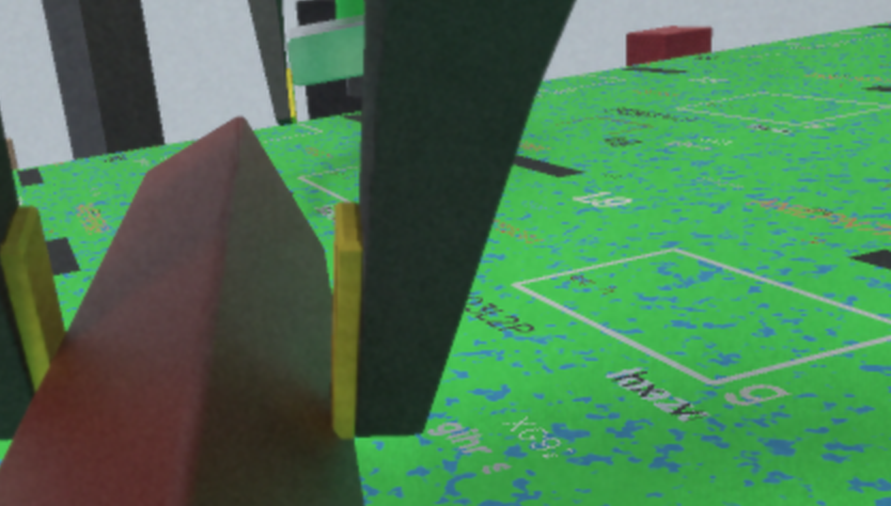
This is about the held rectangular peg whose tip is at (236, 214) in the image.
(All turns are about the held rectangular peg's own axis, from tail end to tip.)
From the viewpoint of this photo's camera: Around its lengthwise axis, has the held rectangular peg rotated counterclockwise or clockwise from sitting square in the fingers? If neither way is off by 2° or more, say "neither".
Counterclockwise
